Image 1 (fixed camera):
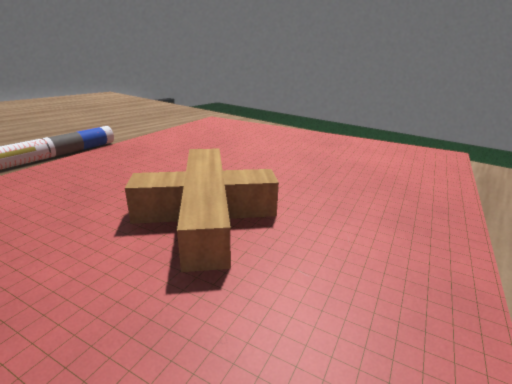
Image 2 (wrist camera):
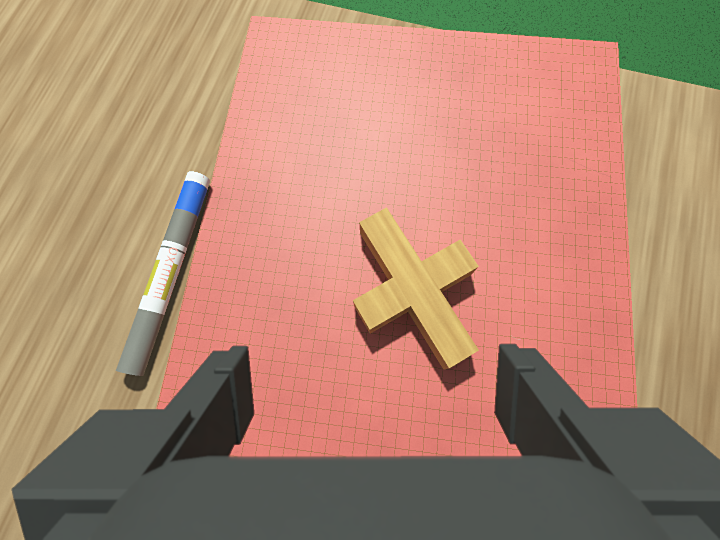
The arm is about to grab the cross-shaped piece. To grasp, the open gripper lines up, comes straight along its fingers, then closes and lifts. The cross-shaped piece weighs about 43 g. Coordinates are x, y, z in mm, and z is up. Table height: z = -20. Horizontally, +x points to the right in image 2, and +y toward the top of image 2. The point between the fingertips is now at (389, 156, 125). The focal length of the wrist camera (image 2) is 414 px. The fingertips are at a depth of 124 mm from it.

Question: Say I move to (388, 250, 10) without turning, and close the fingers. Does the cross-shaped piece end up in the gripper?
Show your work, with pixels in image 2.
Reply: Open fingertips: (311, 228) and (427, 226)
Their height above the table: 30 mm
Way in: clear.
Between the pads: nothing. They close 5 mm short of it.
Answer: No
